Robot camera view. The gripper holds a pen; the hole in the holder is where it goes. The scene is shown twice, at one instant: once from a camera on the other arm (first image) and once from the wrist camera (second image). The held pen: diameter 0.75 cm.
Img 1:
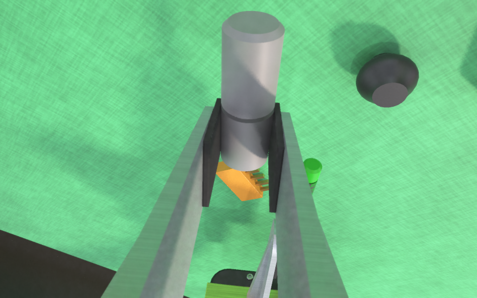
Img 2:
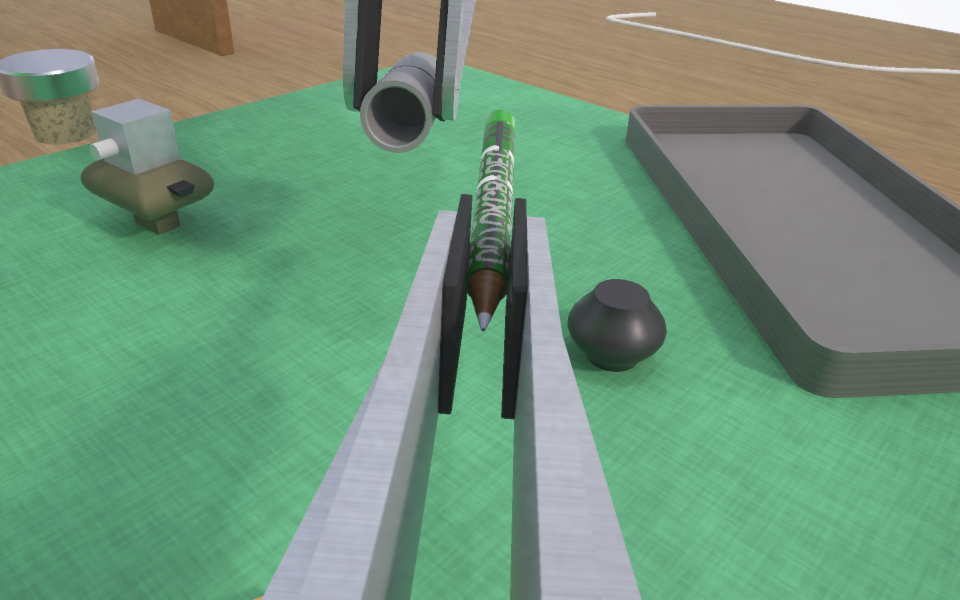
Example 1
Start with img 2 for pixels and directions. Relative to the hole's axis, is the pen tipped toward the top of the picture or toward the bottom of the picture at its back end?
down
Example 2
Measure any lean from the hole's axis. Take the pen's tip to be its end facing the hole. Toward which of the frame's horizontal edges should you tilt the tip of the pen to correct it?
Toward the bottom edge
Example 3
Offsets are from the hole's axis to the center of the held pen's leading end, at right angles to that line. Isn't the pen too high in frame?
No
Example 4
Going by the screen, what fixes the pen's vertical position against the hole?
Bring it higher
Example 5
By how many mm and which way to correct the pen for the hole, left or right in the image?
26.7 mm left
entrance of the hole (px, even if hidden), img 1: (244, 153)
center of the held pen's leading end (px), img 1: (312, 164)
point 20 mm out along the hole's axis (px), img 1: (241, 187)
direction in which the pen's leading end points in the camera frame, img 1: [0.03, -0.60, -0.80]
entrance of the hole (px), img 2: (395, 117)
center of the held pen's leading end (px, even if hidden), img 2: (500, 122)
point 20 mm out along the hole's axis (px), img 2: (382, 136)
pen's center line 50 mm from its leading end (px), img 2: (492, 218)
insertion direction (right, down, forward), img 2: [0.04, -0.44, 0.90]
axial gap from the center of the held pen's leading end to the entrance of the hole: 1.2 mm
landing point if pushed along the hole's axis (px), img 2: (500, 121)
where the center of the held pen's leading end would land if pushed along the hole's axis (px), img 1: (313, 162)
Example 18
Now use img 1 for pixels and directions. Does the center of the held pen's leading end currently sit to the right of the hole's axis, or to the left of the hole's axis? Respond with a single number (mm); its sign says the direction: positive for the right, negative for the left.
26.7
